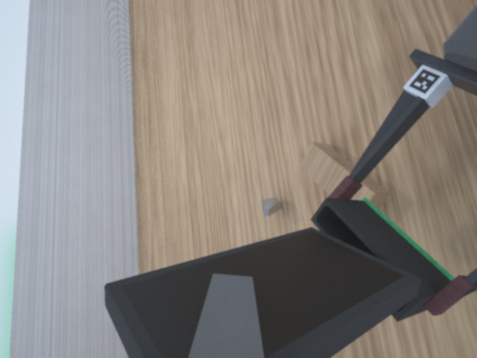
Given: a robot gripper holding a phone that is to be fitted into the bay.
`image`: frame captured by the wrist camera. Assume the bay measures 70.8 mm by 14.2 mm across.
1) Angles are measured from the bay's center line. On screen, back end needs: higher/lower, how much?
Higher, 9°
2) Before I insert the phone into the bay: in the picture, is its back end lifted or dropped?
Dropped
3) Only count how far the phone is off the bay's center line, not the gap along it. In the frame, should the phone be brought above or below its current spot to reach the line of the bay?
Above
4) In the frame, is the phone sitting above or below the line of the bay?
Below
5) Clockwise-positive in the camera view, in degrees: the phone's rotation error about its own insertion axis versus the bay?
-23°
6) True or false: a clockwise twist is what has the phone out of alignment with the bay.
False
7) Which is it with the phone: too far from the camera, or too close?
Too close to the camera, 3.3 mm.
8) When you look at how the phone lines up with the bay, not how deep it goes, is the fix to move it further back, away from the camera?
Yes
